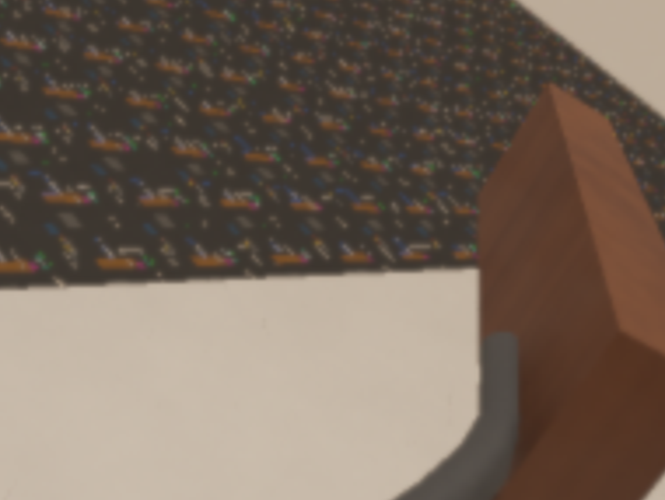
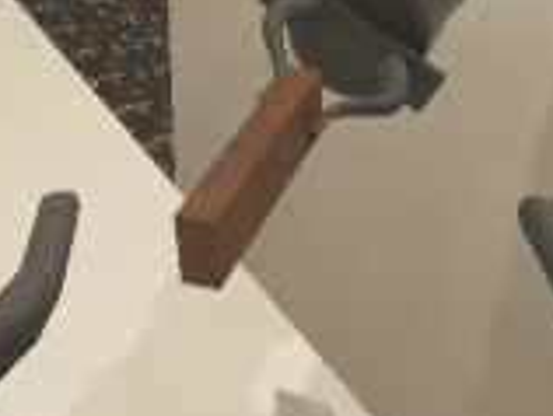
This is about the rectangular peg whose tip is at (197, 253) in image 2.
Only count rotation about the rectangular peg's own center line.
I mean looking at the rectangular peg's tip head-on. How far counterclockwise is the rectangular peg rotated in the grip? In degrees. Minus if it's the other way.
31
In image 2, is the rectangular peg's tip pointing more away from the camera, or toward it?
Toward
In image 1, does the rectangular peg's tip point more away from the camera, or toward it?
Away
